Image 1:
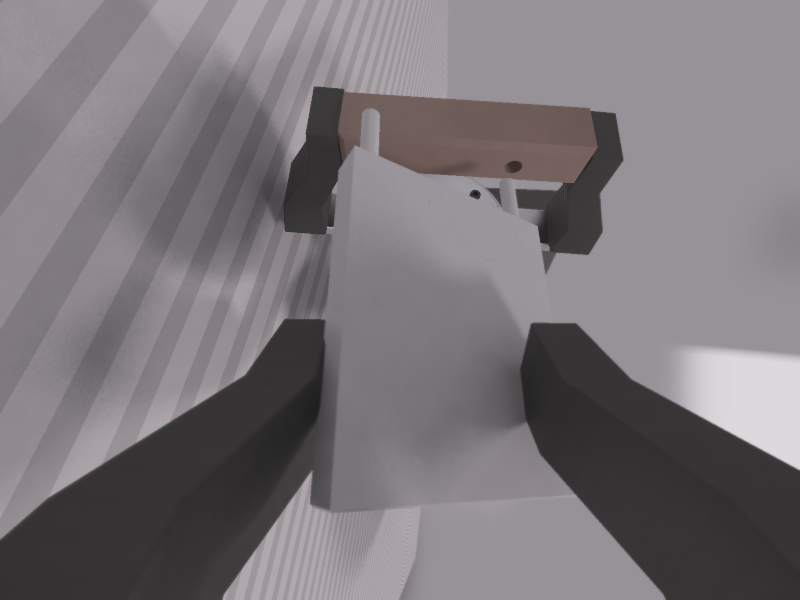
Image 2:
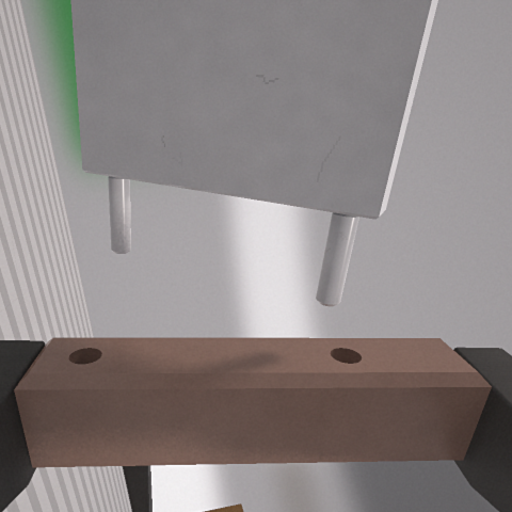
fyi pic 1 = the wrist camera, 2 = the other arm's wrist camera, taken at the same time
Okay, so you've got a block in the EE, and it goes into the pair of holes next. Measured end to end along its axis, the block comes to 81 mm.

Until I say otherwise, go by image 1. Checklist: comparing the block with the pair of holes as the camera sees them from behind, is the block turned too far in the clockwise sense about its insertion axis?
Yes

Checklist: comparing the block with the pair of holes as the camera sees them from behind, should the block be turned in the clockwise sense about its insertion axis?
No

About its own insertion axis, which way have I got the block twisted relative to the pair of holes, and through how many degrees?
Clockwise, through 30 degrees.

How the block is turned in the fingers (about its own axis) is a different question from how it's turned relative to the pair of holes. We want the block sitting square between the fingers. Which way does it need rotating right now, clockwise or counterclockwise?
It needs rotating counterclockwise, by 30°.

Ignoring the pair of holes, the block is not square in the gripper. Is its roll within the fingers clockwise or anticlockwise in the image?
Clockwise

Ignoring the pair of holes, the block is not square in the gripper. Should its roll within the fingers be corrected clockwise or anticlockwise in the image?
Anticlockwise

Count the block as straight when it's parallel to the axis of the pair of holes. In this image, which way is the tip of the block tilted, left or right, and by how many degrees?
Left, 3 degrees

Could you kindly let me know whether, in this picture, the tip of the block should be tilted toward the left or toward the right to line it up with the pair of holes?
The tip should be tilted toward the right.

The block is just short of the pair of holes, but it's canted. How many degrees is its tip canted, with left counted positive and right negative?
+3°

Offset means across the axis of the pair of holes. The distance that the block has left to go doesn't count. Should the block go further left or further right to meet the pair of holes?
left

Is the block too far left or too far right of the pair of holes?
right

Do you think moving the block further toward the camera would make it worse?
Yes

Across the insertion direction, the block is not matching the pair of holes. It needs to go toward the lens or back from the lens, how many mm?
Back from the lens, 14.0 mm.

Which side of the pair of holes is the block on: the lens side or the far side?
the lens side
